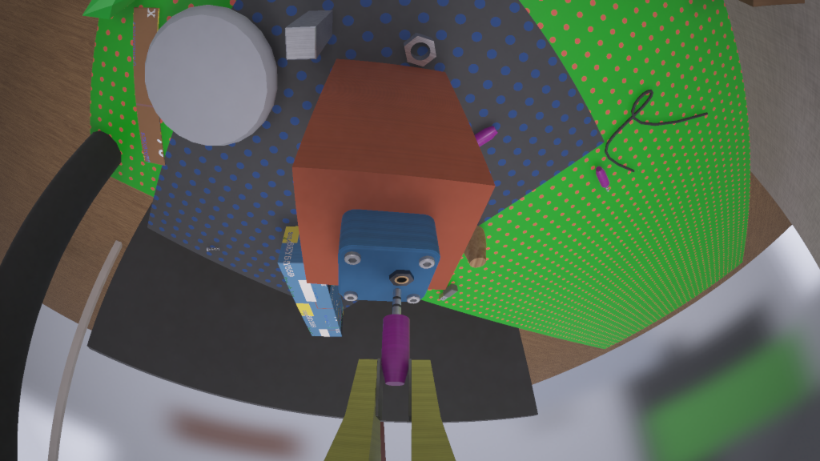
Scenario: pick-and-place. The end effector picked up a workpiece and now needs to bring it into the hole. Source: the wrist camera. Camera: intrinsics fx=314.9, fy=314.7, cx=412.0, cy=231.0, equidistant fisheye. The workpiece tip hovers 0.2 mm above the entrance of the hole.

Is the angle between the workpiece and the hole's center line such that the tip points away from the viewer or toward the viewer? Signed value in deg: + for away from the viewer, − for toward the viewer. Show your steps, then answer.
If it were straight, the workpiece would be seen about 59° from end-on
It's seen about 59° from end-on
Its rear end leans 59 - 59 = 0°
So: 0
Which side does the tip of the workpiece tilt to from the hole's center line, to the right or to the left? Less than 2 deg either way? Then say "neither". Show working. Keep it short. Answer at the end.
Tip at (397, 289)
30 mm back along its center line: (395, 358)
If it were straight, that would be at (401, 358)
The difference has a component of 5.7 px to the left
At about 2.71 px/mm, that's 5.7 / 2.71 = 2.1 mm
Its rear end leans asin(2.1 / 30) = 4° that way, so its tip points to the right
So: right
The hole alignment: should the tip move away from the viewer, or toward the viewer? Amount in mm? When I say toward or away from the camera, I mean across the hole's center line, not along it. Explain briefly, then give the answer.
Tip at (397, 289), hole at (401, 279)
Gap along the axis ≈ 0.2 mm
Pushed straight in, it lands at (397, 289)
Its miss has a component of 8.8 px away from the viewer
Scale that way ≈ 1.29 px/mm
Offset = 8.8 / 1.29 = 6.8 mm
So: 6.8 mm toward
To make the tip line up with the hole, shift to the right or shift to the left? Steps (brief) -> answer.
Tip at (397, 289), hole at (401, 279)
Gap along the axis ≈ 0.2 mm
Pushed straight in, it lands at (397, 289)
Its miss has a component of 4.9 px to the left
Scale that way ≈ 2.45 px/mm
Offset = 4.9 / 2.45 = 2.0 mm
So: right
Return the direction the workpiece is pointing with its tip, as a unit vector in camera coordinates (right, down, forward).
[0.00, -0.75, 0.66]
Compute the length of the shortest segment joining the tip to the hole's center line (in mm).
7.1
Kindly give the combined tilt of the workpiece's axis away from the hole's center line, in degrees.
4
